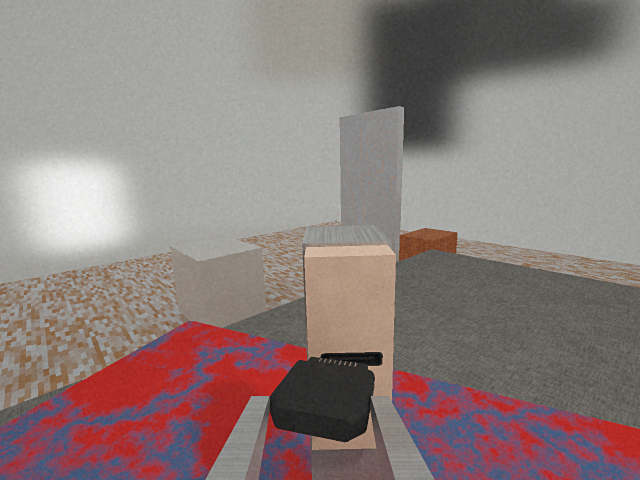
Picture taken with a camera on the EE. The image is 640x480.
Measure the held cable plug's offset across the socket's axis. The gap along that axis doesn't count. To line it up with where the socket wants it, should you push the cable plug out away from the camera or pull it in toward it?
Push out

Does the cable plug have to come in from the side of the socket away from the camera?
No

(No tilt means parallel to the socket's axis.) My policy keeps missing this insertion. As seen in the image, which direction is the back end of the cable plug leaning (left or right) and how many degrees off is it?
Left, 13 degrees

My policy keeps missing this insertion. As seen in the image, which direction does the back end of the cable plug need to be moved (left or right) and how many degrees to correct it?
Right, 13 degrees

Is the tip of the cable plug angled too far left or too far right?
Too far right

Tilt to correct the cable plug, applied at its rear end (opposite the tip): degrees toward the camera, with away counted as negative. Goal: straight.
-12°

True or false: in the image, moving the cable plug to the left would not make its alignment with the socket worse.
False

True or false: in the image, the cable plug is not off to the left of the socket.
False

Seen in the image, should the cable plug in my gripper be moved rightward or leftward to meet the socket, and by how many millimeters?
Rightward, 6 mm
